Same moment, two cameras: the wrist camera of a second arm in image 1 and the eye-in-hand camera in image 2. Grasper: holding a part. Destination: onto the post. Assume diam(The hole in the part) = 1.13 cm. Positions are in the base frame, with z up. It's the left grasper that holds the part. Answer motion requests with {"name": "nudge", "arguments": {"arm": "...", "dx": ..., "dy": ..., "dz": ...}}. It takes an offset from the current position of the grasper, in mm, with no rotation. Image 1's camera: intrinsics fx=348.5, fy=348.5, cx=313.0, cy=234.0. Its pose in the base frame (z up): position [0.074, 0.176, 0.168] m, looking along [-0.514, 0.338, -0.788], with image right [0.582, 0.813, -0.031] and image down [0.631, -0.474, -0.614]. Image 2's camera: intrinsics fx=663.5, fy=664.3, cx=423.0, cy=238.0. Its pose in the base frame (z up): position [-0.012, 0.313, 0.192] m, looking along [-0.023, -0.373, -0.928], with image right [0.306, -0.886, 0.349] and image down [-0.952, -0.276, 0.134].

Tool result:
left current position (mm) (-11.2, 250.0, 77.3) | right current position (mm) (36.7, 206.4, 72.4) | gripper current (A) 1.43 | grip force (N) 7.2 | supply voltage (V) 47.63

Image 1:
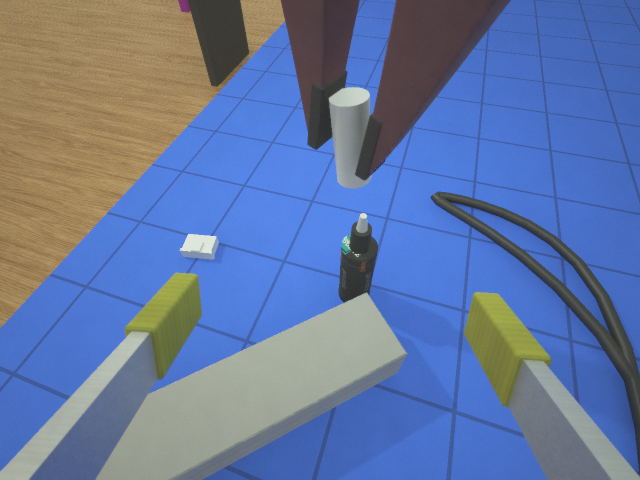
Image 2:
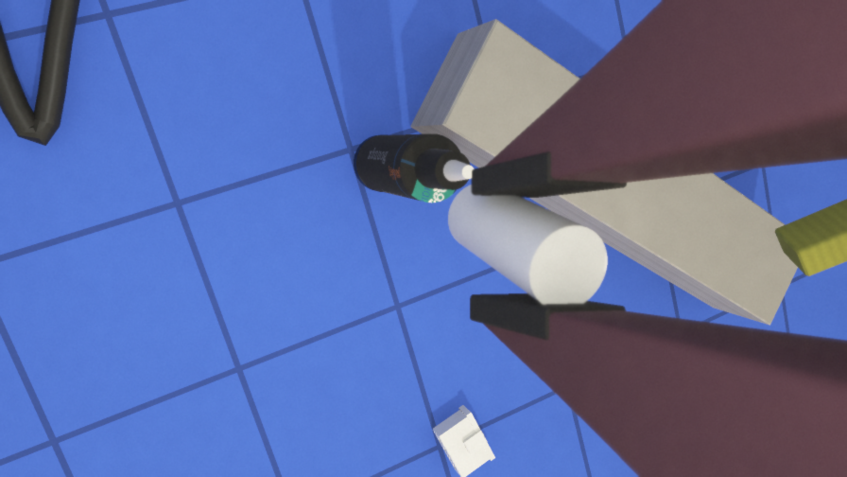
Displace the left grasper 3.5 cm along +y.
{"name": "nudge", "arguments": {"arm": "left", "dx": 0.0, "dy": 35.0, "dz": 0.0}}
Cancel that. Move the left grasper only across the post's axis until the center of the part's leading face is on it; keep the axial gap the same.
{"name": "nudge", "arguments": {"arm": "left", "dx": 9.3, "dy": -1.2, "dz": 0.0}}
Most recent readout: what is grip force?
7.2 N
